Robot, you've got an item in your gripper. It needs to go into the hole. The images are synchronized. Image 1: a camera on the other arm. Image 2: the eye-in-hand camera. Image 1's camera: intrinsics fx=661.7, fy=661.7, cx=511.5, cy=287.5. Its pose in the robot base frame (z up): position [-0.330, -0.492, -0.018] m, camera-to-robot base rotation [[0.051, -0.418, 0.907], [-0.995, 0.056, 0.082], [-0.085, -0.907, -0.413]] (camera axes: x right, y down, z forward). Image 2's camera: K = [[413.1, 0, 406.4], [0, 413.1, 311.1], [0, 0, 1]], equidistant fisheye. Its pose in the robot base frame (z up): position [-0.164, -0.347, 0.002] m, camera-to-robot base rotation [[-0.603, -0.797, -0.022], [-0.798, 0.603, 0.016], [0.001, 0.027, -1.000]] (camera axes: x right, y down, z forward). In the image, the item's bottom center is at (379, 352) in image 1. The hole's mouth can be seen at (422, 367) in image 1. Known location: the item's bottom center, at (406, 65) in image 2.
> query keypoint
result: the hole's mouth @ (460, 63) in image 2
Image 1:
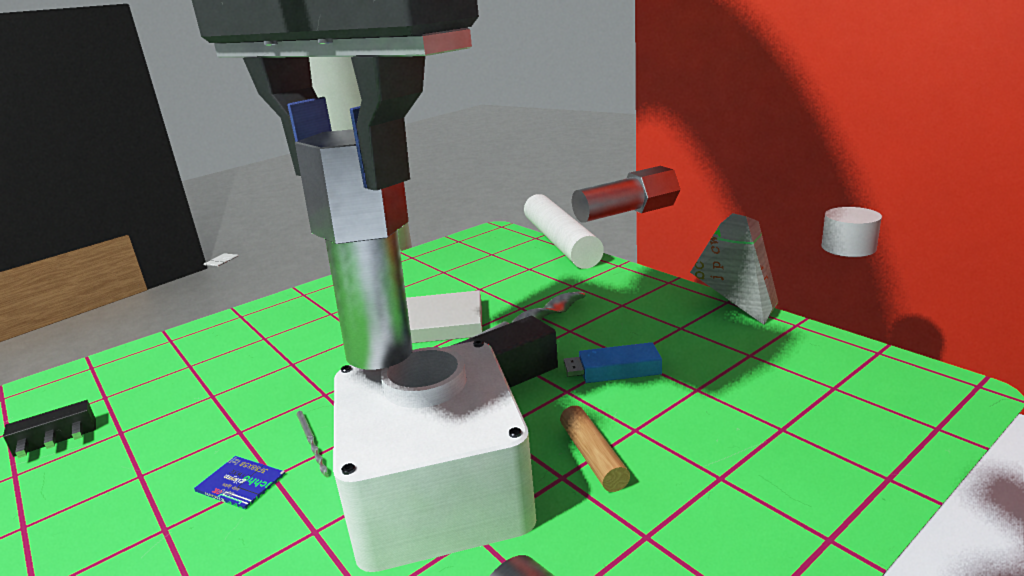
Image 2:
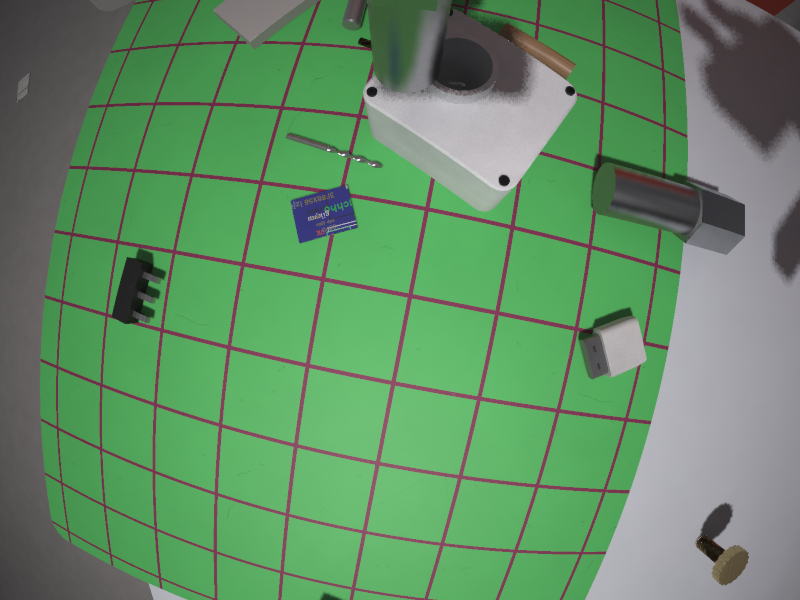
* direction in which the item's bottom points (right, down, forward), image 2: [-0.02, 0.00, 1.00]
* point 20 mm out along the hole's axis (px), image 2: (465, 38)

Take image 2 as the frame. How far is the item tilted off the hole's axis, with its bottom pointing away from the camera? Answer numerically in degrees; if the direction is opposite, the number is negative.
-2

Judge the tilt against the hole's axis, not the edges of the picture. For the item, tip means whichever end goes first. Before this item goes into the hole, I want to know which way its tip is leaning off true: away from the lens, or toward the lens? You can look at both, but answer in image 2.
Toward the lens
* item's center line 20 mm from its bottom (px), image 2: (407, 38)

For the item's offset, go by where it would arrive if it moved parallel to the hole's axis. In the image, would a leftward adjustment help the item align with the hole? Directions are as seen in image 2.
No

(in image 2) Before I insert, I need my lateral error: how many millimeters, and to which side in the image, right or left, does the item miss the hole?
23.1 mm, left
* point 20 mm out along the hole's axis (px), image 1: (415, 325)

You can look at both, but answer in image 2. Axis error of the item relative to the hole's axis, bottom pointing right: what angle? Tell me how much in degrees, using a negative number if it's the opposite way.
-1
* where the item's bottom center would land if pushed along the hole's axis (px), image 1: (380, 356)
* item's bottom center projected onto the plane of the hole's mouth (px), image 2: (406, 68)
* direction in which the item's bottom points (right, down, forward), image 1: [0.05, 0.91, 0.40]
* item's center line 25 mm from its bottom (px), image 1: (371, 300)

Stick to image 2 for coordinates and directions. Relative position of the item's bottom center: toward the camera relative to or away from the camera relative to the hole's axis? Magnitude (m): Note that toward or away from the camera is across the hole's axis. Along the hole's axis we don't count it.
0.0061 m toward

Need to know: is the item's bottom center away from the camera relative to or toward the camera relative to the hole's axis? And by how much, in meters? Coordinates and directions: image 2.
0.0061 m toward
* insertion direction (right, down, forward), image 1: [0.08, 0.91, 0.41]

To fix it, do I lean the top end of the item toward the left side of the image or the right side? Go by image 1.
Left side
